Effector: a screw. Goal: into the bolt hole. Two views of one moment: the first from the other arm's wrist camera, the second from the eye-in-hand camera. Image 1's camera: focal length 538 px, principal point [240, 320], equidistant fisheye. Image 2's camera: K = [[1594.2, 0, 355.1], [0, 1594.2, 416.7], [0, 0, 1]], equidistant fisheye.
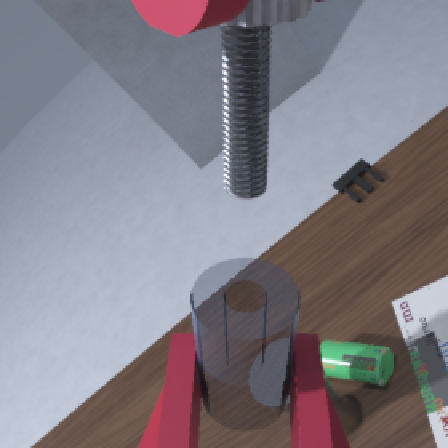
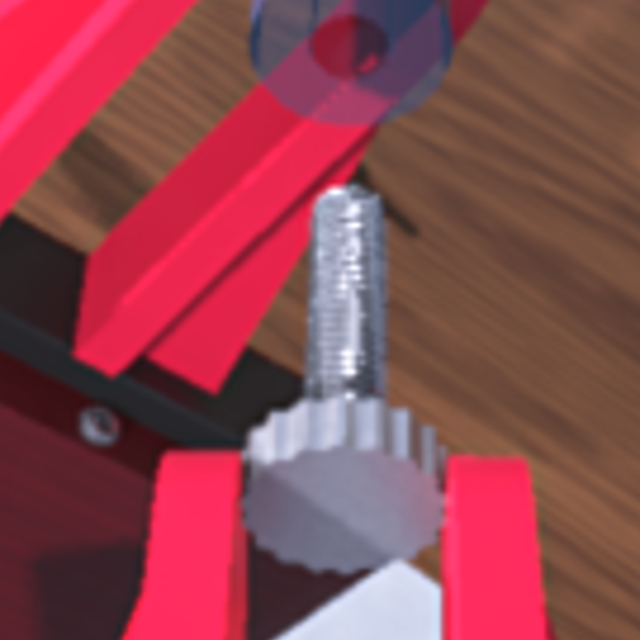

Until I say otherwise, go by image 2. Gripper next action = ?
It's lined up and straight, so push it straight in.
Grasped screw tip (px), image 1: [245, 187]
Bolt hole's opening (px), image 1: [245, 295]
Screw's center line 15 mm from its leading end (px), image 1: [246, 90]
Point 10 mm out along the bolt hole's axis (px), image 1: [245, 252]
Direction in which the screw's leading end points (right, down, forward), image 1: [0.00, 0.63, 0.77]
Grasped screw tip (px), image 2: [348, 212]
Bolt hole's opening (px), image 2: [350, 47]
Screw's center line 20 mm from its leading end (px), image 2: [345, 399]
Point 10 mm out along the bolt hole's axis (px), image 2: [349, 115]
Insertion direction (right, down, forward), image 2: [0.01, -0.76, 0.65]
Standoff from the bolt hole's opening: 23 mm
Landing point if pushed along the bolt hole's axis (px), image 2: [350, 47]
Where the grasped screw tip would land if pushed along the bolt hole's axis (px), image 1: [245, 295]
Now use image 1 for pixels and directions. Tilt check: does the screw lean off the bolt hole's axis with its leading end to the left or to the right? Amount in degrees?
0°
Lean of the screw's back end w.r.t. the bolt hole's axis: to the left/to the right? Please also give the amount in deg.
0°
